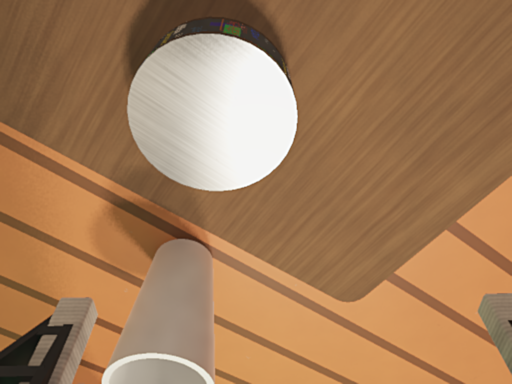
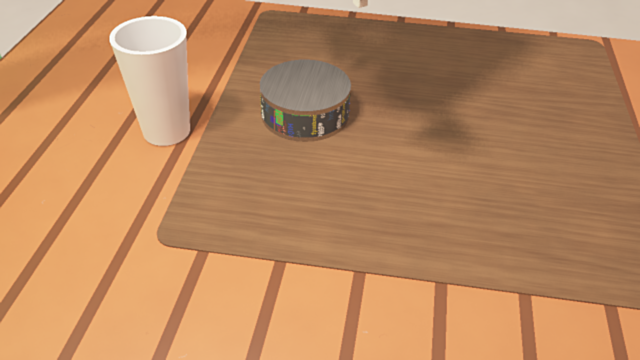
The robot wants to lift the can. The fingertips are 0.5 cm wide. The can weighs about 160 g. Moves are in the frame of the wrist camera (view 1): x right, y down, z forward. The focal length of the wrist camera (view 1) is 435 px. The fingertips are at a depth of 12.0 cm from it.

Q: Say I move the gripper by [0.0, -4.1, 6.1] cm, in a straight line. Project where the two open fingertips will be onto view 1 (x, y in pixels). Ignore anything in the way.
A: [149, 169] and [403, 166]

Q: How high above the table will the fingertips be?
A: 8.1 cm

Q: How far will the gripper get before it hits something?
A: All the way
